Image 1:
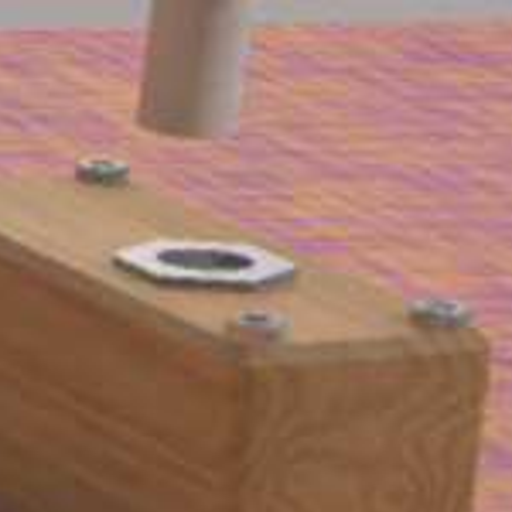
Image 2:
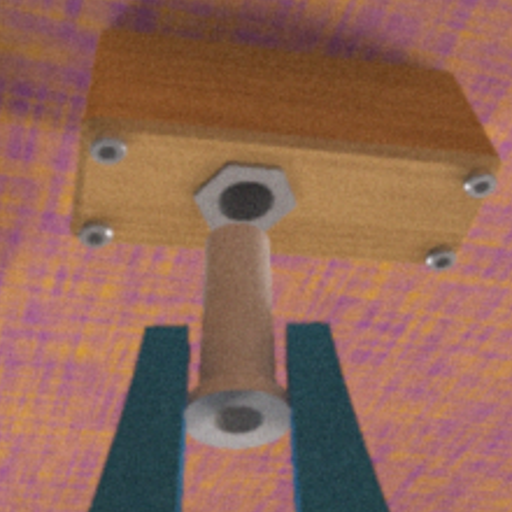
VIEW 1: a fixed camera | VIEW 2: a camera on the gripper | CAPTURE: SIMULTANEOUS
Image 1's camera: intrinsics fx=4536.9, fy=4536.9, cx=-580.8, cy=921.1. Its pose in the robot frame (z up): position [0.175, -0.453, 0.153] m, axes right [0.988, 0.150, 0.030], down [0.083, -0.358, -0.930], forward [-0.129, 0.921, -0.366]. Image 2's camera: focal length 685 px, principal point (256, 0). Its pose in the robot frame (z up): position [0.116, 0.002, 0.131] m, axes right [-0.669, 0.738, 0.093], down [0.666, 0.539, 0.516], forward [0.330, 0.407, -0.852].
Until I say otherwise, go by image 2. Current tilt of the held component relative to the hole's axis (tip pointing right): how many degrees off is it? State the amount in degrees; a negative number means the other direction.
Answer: 4

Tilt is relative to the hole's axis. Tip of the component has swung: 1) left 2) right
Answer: 2

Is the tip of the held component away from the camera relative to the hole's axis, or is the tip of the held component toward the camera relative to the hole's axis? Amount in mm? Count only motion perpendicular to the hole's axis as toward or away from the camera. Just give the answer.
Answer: toward, 8.0 mm

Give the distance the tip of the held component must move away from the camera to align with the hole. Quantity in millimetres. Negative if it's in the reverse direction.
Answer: 8.0

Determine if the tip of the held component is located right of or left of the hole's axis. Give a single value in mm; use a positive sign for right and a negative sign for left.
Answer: -2.4

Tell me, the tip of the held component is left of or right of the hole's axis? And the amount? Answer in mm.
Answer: left, 2.4 mm
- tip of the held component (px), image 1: (185, 126)
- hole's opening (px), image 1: (205, 259)
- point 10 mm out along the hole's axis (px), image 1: (213, 175)
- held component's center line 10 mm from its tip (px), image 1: (197, 40)
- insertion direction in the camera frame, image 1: [-0.03, 0.93, 0.37]
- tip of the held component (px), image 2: (237, 245)
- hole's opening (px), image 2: (245, 201)
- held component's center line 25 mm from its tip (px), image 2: (237, 386)
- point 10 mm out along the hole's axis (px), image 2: (250, 241)
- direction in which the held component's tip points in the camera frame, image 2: [-0.03, -0.52, 0.86]
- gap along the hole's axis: 17.0 mm
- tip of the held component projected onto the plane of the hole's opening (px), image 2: (231, 174)
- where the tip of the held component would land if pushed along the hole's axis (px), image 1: (171, 271)

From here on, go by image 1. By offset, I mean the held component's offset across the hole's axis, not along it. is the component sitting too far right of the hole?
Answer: no

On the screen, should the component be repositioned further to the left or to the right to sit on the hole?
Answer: It should be repositioned further to the right.

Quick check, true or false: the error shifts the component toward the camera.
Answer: True

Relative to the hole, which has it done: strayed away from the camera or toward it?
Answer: toward
